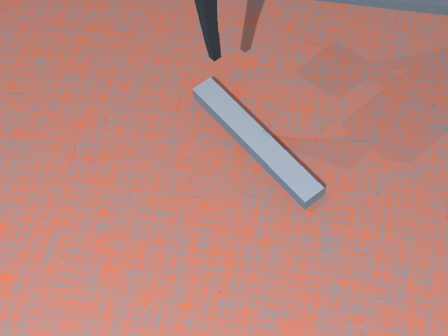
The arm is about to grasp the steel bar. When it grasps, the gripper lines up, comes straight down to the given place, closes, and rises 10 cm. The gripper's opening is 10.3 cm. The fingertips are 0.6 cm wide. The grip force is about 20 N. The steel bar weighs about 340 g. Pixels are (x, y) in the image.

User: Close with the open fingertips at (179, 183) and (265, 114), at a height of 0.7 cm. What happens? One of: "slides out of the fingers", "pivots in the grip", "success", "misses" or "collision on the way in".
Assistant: success
